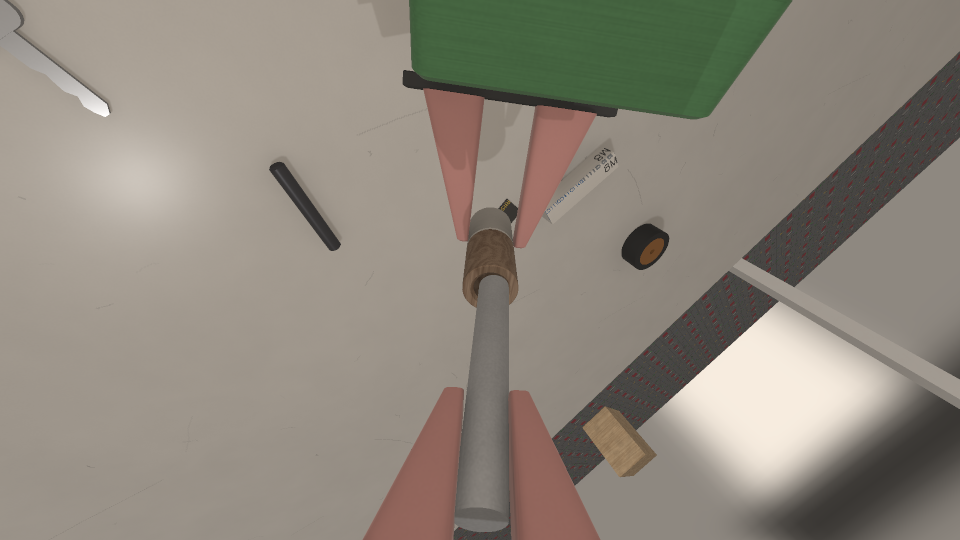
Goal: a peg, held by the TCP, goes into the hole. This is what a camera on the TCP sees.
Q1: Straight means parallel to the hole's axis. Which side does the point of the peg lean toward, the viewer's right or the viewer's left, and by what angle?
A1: The viewer's right, 2.6°
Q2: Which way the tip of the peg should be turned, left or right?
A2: It should be turned to the left.
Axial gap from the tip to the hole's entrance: 2.6 mm
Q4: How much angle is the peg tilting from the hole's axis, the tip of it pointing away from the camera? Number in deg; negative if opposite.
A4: -1.3
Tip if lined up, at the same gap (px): [490, 293]
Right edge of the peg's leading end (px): [508, 287]
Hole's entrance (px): [490, 289]
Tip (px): [493, 287]
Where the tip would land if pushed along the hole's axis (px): [493, 283]
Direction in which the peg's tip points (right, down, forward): [0.05, -0.56, 0.83]
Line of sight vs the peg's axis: 36.5°
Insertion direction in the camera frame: [0.01, -0.54, 0.84]
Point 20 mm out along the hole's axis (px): [490, 320]
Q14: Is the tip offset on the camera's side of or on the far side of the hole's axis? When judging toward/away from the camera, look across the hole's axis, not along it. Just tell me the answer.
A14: Camera's side
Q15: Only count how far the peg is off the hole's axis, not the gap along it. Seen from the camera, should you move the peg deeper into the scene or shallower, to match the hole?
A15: Deeper
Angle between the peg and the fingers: 2.7°
